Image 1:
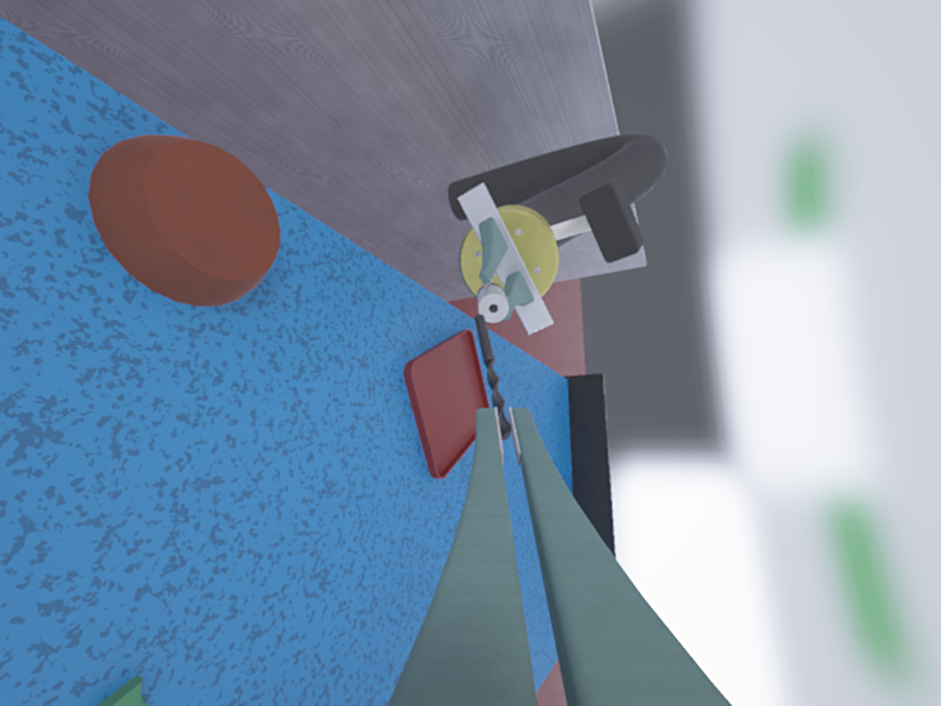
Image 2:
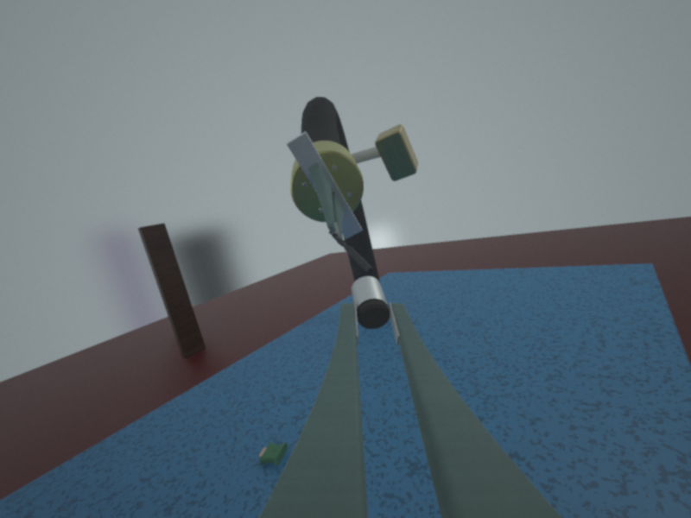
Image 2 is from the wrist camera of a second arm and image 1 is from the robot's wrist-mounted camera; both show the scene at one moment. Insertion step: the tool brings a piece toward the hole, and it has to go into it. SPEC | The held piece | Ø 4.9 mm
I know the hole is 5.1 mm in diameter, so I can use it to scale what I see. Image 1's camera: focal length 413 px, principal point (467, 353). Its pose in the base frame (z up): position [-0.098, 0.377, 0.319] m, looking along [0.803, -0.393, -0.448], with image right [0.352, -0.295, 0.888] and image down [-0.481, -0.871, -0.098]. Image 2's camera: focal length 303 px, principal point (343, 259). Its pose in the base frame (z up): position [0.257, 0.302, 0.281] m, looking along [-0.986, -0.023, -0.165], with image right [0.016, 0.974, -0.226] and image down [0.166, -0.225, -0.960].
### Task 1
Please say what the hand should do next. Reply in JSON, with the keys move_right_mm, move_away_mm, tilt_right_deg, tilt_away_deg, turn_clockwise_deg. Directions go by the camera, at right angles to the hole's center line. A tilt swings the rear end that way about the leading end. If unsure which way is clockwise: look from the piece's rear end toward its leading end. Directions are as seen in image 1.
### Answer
{"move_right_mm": 7.8, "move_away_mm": 5.1, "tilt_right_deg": -2, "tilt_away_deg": -17, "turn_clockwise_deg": 0}
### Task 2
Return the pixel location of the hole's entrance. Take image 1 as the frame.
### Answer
(493, 308)
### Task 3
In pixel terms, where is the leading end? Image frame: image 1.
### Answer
(479, 317)
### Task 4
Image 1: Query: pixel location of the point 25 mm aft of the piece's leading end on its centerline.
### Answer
(487, 351)
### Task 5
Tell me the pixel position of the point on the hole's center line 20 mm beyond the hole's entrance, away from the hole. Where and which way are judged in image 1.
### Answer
(496, 321)
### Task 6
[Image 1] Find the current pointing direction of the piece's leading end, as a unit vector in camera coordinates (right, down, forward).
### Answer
[-0.11, -0.65, 0.75]
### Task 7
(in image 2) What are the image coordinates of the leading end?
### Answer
(370, 271)
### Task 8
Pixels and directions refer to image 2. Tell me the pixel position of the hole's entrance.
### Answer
(366, 288)
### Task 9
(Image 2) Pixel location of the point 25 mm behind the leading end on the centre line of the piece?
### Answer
(353, 254)
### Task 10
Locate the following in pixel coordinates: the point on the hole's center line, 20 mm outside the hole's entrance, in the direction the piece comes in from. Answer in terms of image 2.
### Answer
(360, 268)
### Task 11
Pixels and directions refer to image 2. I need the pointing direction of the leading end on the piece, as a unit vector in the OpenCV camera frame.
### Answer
[0.39, 0.43, -0.81]
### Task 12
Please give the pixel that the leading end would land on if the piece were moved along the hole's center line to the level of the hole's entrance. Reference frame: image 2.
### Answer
(378, 296)
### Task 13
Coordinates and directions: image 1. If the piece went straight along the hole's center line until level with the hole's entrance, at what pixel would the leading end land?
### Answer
(477, 302)
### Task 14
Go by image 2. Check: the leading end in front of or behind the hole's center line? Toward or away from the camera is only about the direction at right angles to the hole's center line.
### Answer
behind
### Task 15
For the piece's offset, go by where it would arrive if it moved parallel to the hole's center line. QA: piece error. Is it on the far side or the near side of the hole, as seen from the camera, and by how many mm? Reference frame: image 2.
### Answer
Far side, 8 mm
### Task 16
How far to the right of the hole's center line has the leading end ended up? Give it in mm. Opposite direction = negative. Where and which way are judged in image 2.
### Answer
5
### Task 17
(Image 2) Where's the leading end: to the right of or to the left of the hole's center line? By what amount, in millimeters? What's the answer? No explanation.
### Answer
5 mm right
